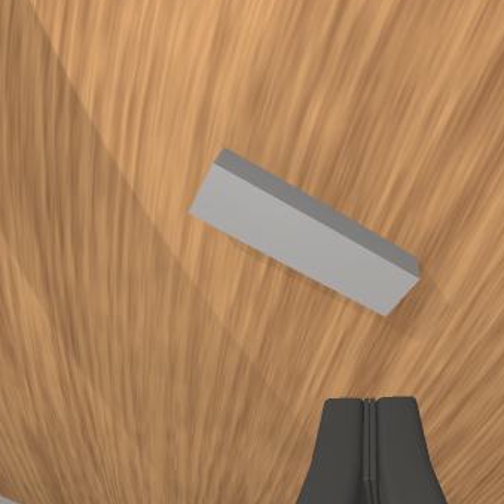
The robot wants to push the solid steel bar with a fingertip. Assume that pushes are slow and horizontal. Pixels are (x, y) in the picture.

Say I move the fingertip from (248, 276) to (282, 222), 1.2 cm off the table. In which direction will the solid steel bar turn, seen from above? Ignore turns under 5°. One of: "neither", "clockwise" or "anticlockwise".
clockwise
